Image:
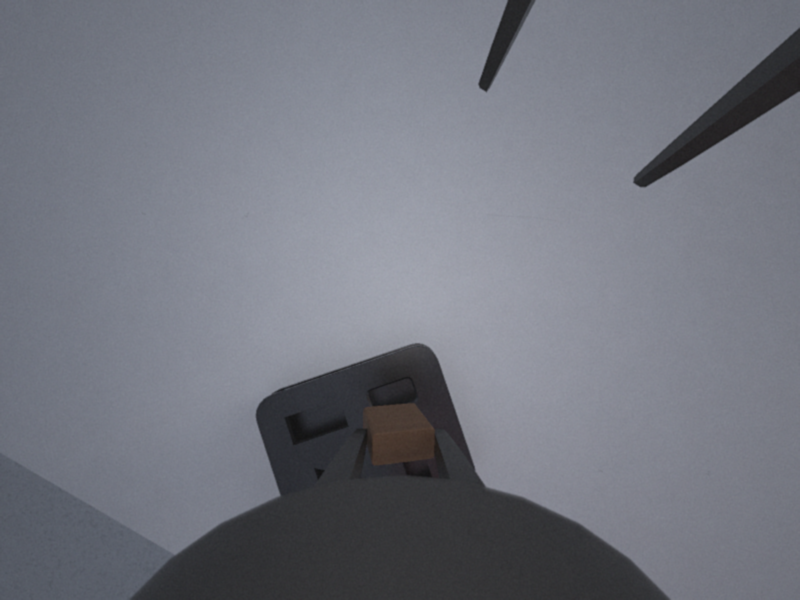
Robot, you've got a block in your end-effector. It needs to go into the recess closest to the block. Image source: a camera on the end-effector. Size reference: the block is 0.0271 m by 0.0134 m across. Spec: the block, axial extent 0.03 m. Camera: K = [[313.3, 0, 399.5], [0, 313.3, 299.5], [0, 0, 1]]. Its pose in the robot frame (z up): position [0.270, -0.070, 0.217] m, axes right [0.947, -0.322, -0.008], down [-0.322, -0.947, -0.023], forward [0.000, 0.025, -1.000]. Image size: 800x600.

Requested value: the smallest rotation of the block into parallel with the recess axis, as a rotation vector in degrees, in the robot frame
[-8, -12, 0]
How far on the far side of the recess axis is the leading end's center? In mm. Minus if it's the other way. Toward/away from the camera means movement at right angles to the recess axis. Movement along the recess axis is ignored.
0.0
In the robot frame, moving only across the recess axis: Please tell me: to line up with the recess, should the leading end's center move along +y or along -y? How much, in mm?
0.0 mm
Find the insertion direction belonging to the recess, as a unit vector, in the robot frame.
[0.00, 0.00, -1.00]
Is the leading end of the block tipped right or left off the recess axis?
left
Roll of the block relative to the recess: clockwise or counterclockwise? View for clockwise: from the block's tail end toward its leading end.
clockwise
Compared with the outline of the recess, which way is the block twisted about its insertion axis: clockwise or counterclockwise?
It's twisted clockwise.
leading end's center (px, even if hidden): (389, 417)
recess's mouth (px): (392, 396)
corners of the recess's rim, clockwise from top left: (367, 392), (409, 377), (417, 400), (374, 414)
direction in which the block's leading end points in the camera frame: [-0.24, -0.04, 0.97]
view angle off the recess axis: 16°
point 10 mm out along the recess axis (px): (391, 401)
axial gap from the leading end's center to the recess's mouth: 38.7 mm
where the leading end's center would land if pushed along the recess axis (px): (392, 396)
